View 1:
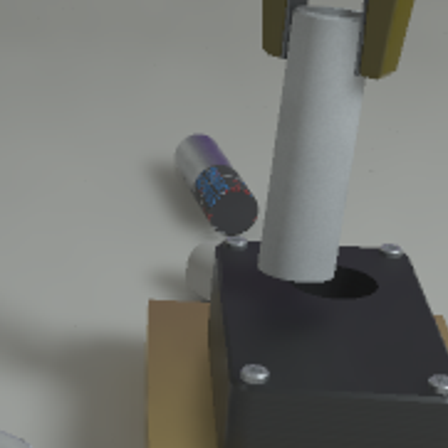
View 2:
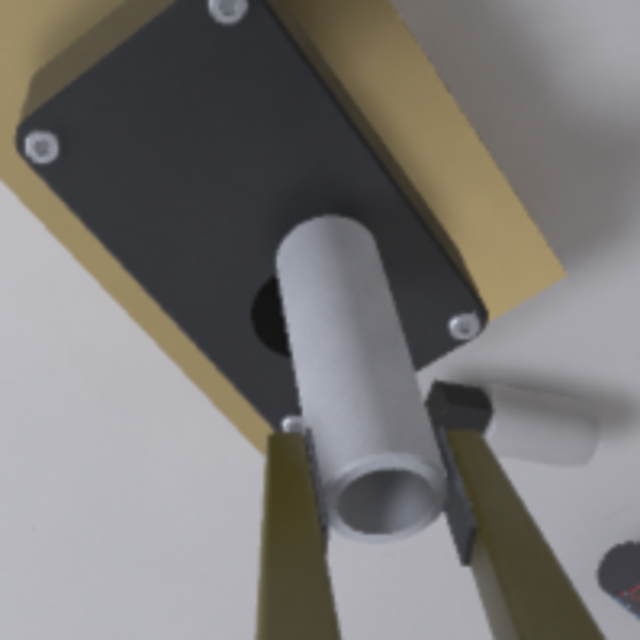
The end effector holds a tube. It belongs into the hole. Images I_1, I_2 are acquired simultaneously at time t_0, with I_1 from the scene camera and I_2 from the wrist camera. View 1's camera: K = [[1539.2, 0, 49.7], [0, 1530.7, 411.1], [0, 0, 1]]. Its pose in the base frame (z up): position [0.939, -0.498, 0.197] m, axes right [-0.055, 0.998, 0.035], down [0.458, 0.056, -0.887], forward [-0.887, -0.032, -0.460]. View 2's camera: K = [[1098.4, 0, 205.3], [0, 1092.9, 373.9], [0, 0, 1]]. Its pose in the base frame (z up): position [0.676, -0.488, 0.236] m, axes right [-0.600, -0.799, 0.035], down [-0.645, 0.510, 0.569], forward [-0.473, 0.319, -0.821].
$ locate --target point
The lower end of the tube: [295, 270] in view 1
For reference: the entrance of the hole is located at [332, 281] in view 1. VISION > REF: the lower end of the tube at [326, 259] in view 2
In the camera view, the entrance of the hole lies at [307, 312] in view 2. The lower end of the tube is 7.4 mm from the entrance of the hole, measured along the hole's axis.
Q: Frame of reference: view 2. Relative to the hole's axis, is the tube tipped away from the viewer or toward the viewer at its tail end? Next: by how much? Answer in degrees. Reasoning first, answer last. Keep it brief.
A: If it were straight, the tube would be seen about 30° from end-on
It's seen about 35° from end-on
Its tail end leans 35 - 30 = 5° away from the viewer, so its tip points toward the viewer
Answer: away, 5 degrees
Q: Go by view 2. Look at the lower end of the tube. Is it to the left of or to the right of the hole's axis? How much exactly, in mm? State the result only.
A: right, 6.0 mm
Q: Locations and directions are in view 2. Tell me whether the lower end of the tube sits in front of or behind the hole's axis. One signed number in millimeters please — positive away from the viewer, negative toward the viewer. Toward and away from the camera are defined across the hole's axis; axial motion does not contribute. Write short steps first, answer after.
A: View 2: tip at [326, 259], hole at [307, 312]
View 1: tip at [295, 270], hole at [332, 281]
Let g be the gap along the axis, d the offset away from view 2's camera, and s the offset to the right in view 2
s ≈ 6.0 mm
In view 2 it looks -9.2 mm out along the axis: 0.53 g + 0.84 d - 0.02 s = -9.2
In view 1 it looks 1.8 mm out along the axis: 0.93 g + 0.36 d + 0.09 s = 1.8
Solving: g = 7.3 mm, d = -15.4 mm
Answer: -15.4
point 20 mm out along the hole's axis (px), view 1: [342, 208]
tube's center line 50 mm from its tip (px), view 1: [325, 70]
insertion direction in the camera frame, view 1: [-0.04, 0.89, 0.46]
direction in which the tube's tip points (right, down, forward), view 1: [-0.08, 0.92, 0.39]
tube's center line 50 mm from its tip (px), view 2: [369, 438]
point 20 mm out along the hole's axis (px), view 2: [319, 367]
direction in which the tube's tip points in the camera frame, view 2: [-0.05, -0.64, 0.77]
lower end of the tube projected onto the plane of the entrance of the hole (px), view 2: [322, 241]
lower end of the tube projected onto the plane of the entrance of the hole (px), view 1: [292, 297]
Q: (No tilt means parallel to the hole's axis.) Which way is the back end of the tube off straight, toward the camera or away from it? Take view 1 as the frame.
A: Away from the camera, by 5°.
